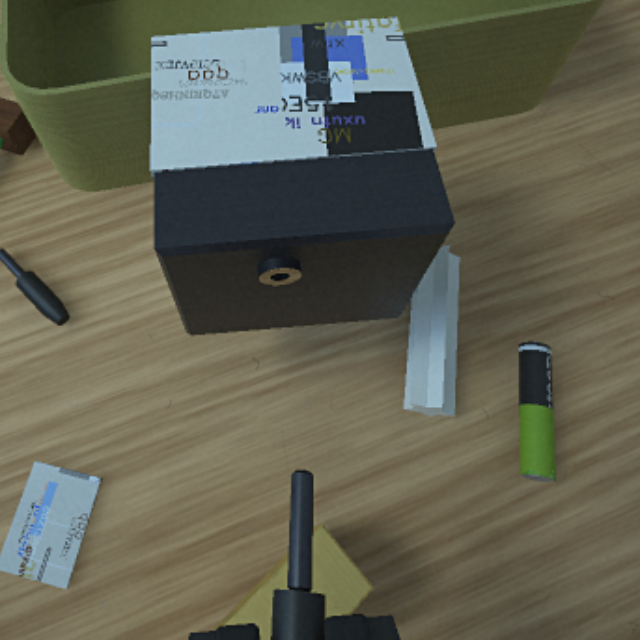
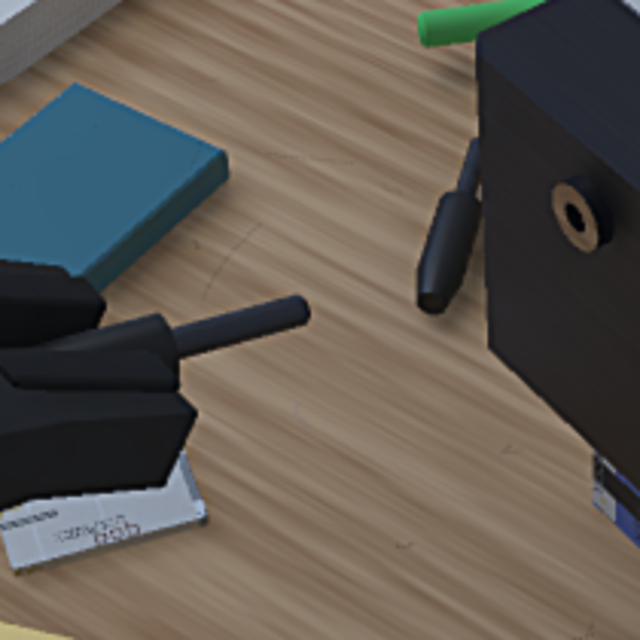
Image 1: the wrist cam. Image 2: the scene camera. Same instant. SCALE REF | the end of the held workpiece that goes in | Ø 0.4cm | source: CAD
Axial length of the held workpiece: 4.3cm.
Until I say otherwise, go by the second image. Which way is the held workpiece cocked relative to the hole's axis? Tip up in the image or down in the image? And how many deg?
down, 11°
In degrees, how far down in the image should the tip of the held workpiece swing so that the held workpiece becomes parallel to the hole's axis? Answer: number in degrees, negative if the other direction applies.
-11
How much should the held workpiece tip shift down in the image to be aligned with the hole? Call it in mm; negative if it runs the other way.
5.3
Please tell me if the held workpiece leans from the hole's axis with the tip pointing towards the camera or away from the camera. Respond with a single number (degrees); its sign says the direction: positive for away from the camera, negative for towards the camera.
-1
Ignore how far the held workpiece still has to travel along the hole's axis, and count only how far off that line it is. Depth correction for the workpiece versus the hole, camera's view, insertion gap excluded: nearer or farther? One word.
farther
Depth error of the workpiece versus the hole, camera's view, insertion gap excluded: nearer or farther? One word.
nearer
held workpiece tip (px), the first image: (302, 471)
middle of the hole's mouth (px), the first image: (280, 276)
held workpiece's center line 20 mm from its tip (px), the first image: (299, 607)
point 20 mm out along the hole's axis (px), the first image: (290, 366)
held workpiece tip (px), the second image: (305, 308)
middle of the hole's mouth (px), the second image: (575, 217)
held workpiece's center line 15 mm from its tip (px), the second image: (190, 340)
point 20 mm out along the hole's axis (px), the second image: (449, 283)
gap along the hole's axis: 40.6 mm
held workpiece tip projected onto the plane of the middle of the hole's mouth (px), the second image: (571, 172)
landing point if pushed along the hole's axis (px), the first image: (278, 263)
